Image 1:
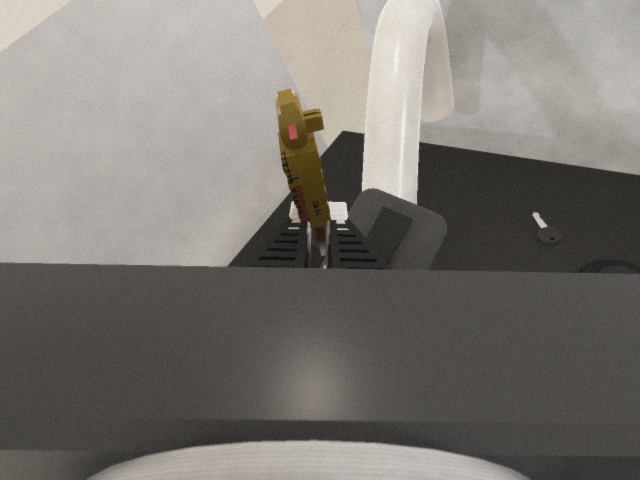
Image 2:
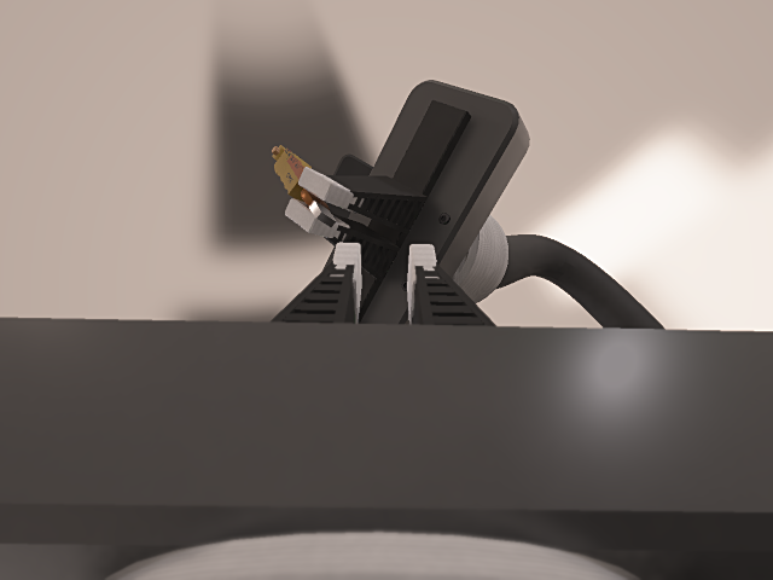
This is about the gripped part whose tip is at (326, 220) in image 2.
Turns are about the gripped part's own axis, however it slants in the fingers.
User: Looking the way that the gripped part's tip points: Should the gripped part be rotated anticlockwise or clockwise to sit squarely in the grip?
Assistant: Clockwise
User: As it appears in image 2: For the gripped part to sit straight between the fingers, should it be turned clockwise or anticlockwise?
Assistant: Anticlockwise
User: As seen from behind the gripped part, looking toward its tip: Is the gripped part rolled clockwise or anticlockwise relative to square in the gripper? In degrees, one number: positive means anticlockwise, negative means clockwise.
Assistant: 10
